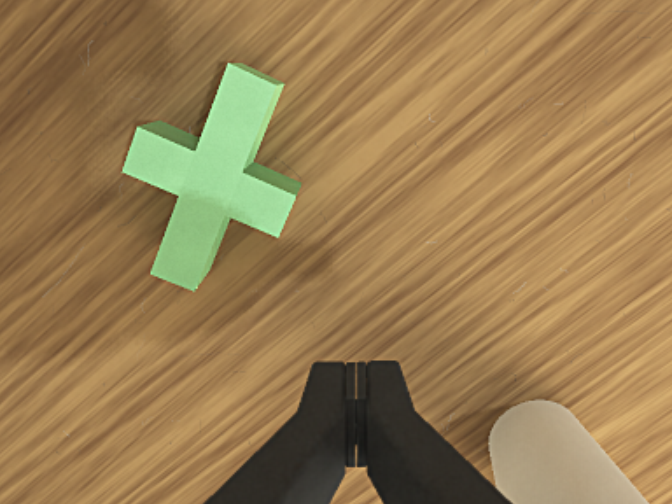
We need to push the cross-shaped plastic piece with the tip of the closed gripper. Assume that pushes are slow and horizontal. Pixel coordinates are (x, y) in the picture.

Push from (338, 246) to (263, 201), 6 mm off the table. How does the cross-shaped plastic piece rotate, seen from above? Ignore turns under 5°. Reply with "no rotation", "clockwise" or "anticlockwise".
no rotation
